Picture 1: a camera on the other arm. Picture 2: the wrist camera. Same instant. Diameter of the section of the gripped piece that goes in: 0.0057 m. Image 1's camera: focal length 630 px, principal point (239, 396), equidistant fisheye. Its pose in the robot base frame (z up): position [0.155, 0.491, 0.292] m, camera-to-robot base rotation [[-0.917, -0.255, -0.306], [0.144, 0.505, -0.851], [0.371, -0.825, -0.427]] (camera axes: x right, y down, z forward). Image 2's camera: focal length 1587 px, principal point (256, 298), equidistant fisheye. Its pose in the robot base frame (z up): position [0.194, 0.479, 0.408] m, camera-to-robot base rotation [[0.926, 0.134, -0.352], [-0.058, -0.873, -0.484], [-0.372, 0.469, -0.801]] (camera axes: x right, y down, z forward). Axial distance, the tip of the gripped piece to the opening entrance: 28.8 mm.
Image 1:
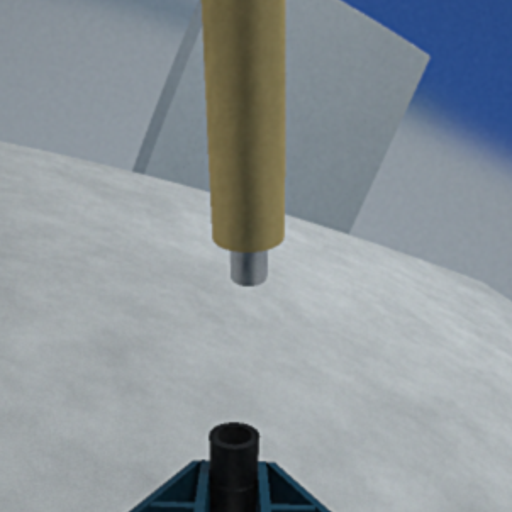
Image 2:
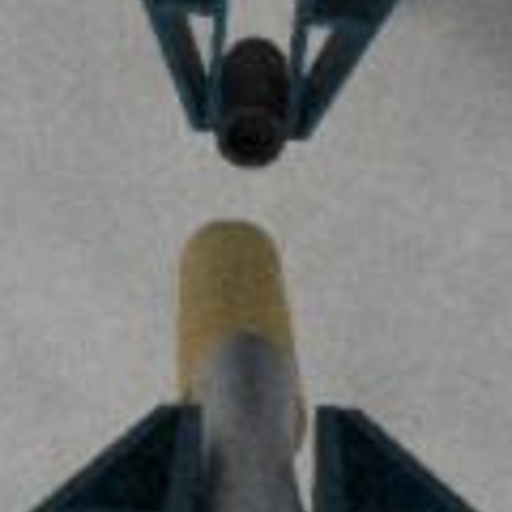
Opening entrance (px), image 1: (234, 435)
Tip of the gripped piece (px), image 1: (249, 277)
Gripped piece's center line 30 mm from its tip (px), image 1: (245, 87)
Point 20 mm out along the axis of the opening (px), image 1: (236, 329)
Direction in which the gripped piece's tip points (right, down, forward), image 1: [0.02, 0.77, 0.64]
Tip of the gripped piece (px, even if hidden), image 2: (228, 246)
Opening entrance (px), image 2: (250, 137)
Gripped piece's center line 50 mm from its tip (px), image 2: (242, 436)
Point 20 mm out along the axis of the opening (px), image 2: (245, 213)
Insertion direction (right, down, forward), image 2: [0.02, -0.52, 0.85]
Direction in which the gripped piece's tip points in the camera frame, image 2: [-0.04, -0.34, 0.94]
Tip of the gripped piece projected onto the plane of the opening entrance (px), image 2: (237, 133)
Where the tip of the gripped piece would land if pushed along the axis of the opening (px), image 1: (244, 436)

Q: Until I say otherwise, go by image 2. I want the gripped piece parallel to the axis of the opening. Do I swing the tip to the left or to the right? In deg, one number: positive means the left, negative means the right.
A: -3

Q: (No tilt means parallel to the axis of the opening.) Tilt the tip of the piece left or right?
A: Right

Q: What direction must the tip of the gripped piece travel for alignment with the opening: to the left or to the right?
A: Right

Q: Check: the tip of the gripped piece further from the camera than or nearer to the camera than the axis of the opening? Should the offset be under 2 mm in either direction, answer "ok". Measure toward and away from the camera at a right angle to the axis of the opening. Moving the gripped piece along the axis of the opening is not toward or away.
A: ok

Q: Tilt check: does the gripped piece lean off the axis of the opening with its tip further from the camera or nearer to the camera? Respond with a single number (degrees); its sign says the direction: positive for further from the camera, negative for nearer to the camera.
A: 12

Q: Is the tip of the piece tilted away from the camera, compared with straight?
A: Yes

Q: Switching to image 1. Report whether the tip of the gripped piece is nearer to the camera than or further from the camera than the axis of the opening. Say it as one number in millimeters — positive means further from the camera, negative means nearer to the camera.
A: -0.4
